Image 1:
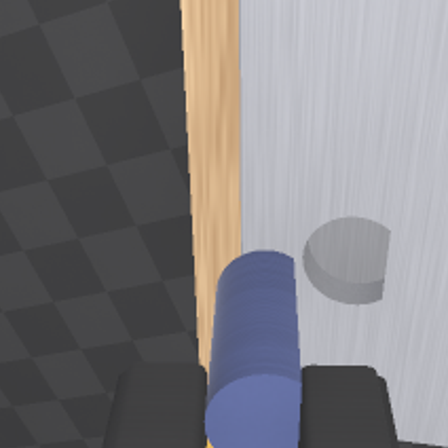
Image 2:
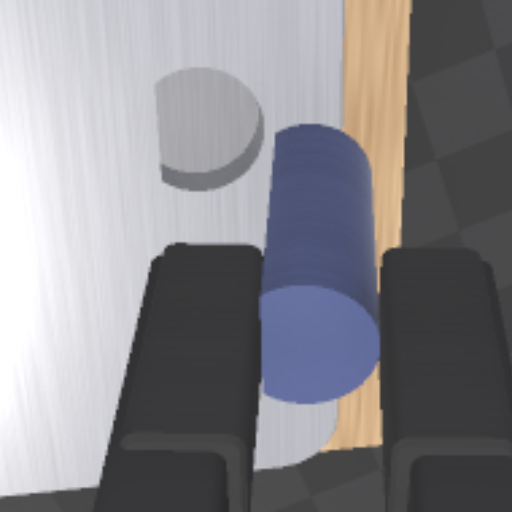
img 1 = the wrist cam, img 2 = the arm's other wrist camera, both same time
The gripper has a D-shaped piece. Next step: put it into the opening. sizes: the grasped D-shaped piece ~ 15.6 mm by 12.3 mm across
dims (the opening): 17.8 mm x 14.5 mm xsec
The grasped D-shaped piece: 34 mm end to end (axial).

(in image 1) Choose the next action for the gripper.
Swing the D-shaped piece's tail end 9° left and 9° farther from the camera, pivoting on its tip. Move the D-shaped piece 13.1 mm right. Then slide it straight in.
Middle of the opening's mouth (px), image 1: x=353, y=262
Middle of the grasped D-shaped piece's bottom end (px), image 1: x=264, y=294
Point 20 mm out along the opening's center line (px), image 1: x=340, y=333
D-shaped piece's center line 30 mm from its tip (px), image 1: x=264, y=404
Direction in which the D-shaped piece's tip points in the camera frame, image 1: [0.00, -0.59, 0.81]
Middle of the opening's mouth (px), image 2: x=199, y=131
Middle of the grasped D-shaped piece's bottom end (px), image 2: x=310, y=178
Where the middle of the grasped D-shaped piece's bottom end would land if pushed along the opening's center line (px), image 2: x=294, y=137
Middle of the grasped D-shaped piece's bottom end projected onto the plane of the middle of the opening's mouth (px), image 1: x=279, y=245

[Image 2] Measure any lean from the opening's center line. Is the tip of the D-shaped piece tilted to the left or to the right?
The tip is tilted to the right.

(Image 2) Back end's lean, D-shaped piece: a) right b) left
b
